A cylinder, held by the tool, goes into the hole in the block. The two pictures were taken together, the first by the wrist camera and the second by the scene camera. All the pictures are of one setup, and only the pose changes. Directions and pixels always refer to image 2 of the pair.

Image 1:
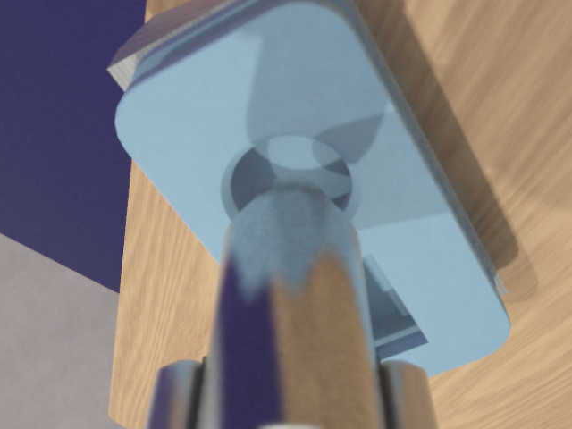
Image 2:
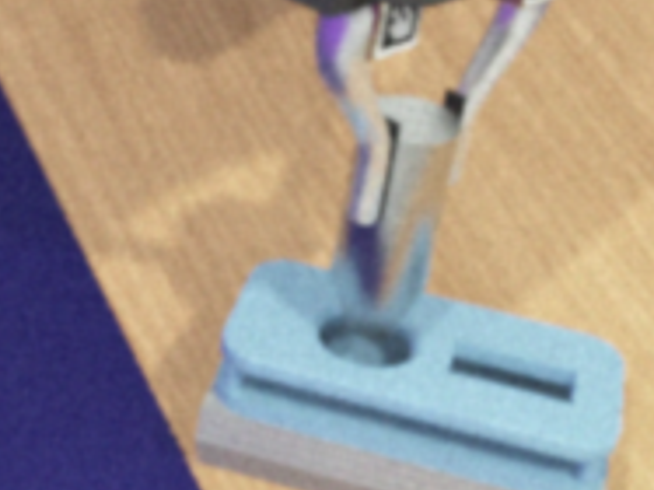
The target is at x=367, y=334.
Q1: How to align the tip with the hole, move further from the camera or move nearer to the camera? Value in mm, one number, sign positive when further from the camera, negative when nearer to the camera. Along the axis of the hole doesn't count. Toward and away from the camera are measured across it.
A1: 0.0
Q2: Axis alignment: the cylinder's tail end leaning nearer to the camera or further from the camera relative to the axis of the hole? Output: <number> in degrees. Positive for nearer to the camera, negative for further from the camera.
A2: 0.0
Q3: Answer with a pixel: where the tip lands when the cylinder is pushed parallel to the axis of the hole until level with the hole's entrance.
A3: x=367, y=334
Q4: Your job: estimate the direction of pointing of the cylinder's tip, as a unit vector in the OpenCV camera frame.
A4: [-0.10, 0.87, 0.48]

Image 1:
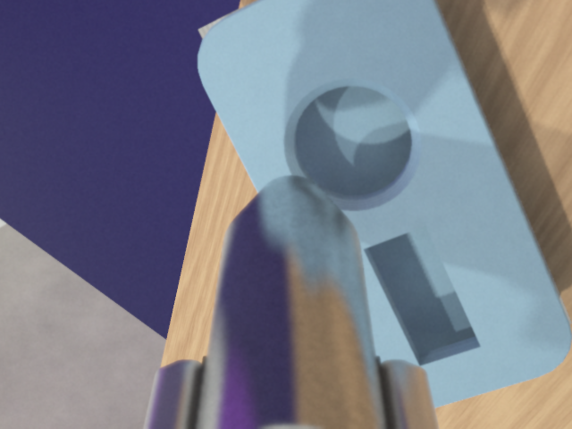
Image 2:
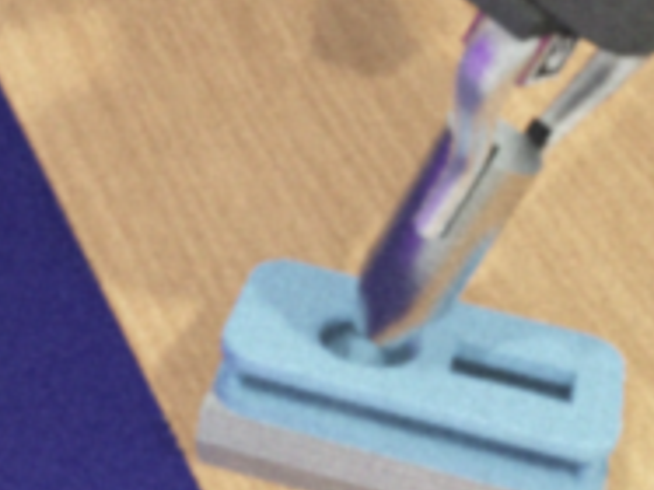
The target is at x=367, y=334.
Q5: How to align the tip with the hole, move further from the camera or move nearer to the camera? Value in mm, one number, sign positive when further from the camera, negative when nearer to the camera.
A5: 14.9
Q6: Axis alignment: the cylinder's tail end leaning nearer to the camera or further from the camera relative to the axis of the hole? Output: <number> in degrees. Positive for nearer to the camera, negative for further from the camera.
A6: 0.0
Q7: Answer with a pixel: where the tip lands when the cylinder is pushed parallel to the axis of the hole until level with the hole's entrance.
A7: x=369, y=367
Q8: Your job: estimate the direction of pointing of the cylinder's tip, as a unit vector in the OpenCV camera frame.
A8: [-0.38, 0.78, 0.50]

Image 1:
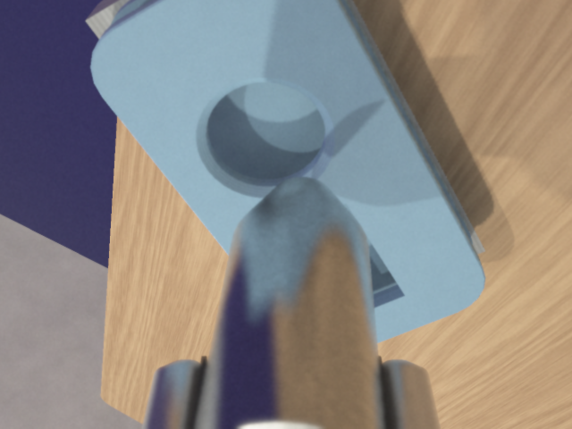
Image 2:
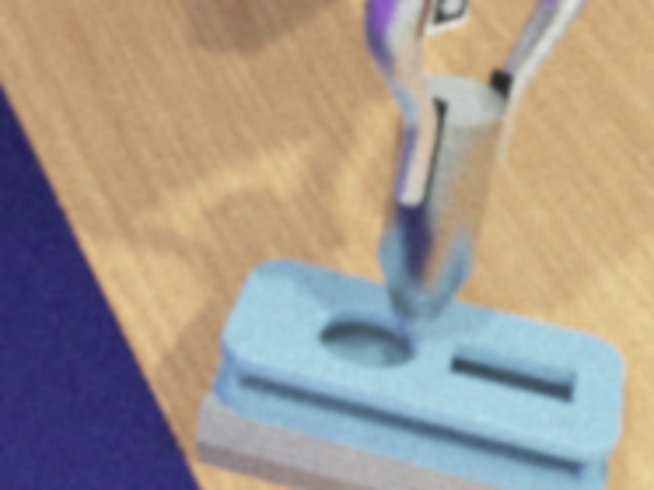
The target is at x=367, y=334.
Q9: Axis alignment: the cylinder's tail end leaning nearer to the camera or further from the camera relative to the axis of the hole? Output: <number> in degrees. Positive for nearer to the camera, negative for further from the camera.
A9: 2.0
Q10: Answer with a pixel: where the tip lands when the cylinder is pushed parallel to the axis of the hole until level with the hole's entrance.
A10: x=409, y=340
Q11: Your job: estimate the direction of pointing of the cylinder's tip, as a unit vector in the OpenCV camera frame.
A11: [-0.06, 0.86, 0.50]
